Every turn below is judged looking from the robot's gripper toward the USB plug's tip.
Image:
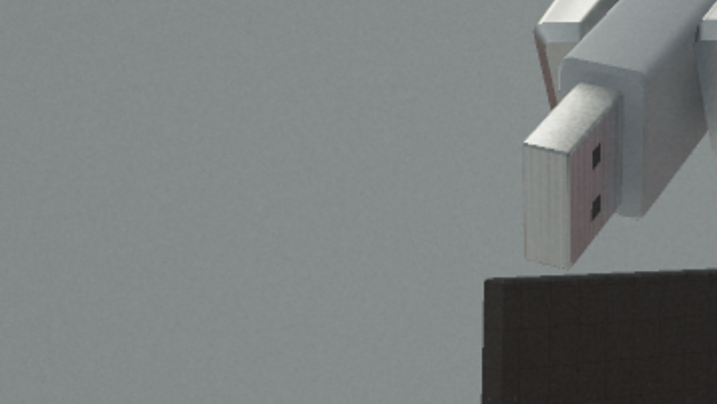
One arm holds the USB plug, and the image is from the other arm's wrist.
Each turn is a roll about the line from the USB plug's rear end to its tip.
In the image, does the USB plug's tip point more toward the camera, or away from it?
toward
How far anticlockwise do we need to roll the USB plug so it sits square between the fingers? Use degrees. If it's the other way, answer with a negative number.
-12
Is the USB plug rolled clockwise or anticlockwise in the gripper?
anticlockwise
